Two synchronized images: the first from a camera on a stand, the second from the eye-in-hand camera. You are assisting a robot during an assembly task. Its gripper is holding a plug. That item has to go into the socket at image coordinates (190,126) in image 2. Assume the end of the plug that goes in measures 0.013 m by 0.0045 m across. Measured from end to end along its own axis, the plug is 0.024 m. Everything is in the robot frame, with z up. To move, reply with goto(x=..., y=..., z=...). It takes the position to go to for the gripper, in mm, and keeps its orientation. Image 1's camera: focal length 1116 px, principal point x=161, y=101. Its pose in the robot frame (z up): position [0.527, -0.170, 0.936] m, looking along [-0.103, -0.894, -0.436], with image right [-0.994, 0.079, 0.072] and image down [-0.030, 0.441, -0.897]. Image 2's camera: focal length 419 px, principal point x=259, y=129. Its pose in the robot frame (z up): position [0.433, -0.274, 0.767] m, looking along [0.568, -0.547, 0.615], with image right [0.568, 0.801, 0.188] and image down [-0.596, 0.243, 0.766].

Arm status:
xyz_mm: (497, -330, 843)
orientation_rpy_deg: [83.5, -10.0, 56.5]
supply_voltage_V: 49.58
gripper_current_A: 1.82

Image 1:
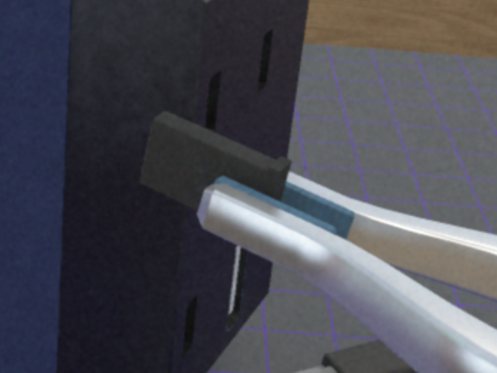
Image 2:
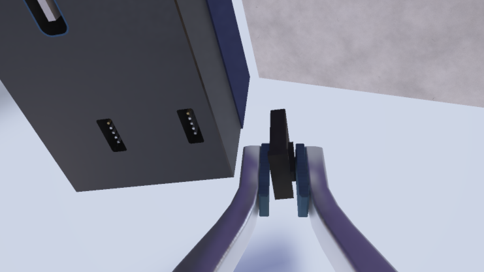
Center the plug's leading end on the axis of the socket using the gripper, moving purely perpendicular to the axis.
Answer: goto(x=482, y=-353, z=839)
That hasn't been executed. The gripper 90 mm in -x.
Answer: goto(x=407, y=-330, z=843)
